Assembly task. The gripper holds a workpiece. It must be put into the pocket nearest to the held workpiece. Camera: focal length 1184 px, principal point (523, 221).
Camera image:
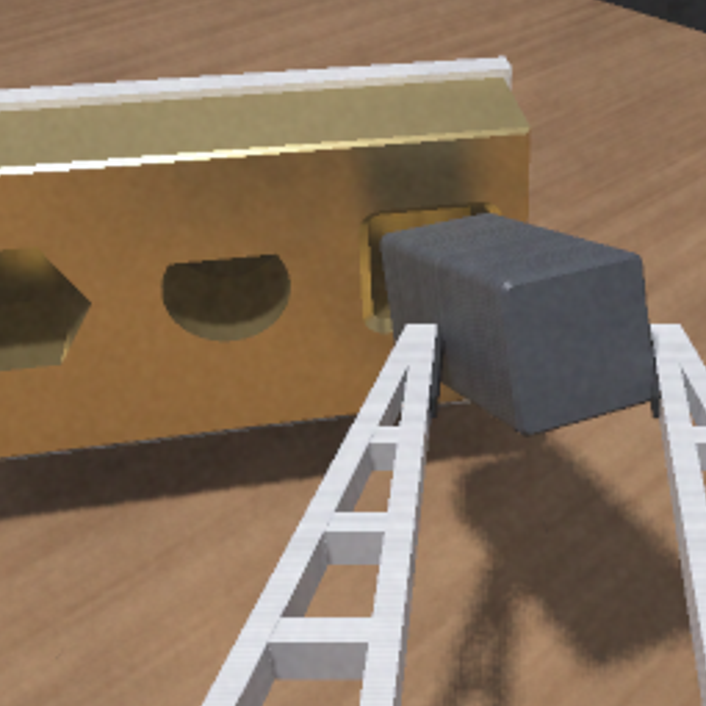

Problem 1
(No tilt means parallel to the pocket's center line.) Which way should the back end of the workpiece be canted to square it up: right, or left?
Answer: It should be canted left.
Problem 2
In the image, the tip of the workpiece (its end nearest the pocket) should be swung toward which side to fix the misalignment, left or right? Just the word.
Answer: right
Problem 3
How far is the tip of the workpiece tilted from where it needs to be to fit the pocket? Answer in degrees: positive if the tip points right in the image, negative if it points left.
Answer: -17.7°
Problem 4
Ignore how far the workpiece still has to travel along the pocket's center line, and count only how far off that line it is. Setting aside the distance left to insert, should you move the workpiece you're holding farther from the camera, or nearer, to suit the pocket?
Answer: Farther
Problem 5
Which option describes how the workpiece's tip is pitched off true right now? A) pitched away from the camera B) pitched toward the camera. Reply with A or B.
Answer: A
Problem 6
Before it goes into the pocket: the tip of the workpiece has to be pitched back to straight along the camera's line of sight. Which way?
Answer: Toward the lens
